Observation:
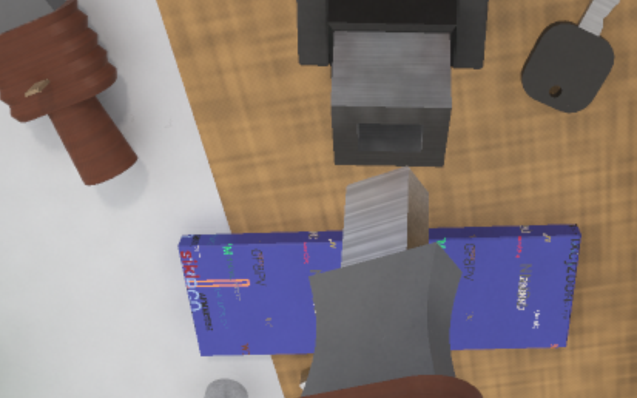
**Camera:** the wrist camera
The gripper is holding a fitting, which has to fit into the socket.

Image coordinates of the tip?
[387, 187]
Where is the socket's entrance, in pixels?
[390, 138]
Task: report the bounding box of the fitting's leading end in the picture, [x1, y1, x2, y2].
[348, 165, 426, 207]
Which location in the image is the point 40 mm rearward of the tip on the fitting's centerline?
[381, 367]
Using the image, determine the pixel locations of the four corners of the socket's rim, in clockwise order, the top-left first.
[357, 123], [423, 124], [421, 152], [357, 150]
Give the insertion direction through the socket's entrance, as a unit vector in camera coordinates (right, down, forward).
[0.02, -0.91, 0.41]
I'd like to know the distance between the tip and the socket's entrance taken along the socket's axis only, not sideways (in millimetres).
23.7 mm
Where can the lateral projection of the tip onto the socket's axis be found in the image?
[388, 226]
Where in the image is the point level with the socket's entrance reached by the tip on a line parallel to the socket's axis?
[389, 94]
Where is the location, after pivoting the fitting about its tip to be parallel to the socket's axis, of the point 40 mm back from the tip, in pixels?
[385, 372]
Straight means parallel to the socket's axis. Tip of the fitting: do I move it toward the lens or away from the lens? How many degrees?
Toward the lens, 3.3°
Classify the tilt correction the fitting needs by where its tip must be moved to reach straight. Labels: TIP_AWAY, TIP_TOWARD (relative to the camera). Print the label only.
TIP_TOWARD
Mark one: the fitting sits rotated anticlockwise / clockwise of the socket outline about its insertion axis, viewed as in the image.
anticlockwise
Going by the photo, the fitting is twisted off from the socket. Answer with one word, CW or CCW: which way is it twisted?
CCW
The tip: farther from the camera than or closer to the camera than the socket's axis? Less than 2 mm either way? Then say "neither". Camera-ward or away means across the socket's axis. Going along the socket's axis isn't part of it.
Closer
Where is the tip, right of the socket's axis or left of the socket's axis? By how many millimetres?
Left, 0.3 mm
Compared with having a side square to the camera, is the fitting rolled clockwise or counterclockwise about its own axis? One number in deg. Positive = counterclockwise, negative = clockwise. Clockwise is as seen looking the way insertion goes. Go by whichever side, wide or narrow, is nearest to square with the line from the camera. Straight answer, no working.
29.6
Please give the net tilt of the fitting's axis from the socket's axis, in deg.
3.4°
